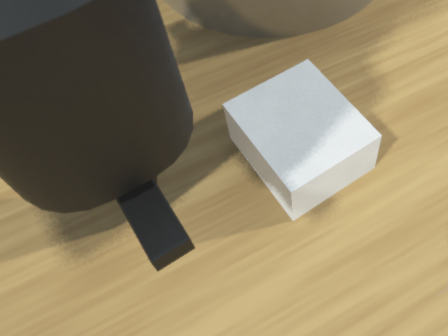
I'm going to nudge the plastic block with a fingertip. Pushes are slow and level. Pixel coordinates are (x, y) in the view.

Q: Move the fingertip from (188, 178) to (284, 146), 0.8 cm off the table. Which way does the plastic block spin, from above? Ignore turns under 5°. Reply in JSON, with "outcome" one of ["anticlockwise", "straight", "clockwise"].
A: {"outcome": "straight"}
